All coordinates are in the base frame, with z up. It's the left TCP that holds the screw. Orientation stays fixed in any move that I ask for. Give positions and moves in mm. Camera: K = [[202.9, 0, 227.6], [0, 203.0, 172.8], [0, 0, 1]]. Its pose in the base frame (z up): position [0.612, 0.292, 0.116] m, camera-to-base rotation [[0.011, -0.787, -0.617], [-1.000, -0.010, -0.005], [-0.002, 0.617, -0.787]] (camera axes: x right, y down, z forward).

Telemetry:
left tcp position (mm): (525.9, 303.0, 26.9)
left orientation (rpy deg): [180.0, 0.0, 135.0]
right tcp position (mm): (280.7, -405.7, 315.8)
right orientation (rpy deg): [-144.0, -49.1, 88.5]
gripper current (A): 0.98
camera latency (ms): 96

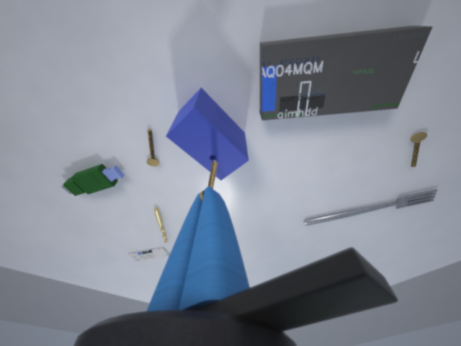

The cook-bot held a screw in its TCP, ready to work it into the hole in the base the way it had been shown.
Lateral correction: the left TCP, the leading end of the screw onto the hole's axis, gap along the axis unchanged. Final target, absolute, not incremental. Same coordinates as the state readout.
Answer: (529.1, 304.4, 26.9)
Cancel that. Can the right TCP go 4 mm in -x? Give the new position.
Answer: (276.7, -405.7, 315.8)
